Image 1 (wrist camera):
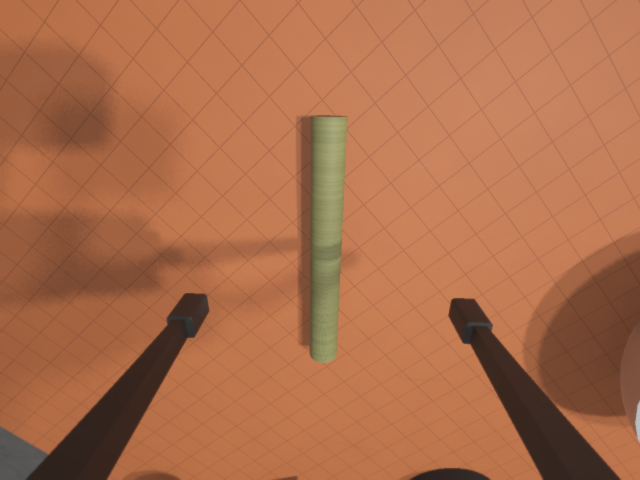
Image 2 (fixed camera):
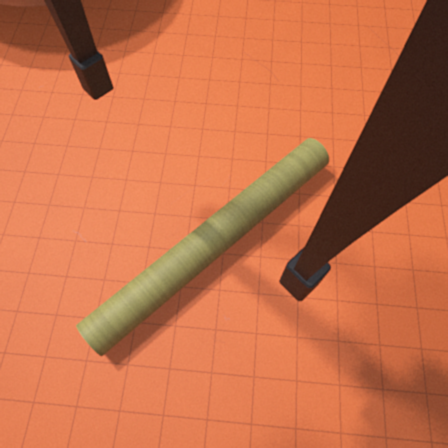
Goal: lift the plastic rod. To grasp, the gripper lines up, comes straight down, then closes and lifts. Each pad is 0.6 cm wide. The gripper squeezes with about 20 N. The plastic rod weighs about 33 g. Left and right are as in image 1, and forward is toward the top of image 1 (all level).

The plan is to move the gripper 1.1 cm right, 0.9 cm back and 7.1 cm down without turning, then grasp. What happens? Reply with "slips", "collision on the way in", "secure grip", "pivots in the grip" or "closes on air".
secure grip
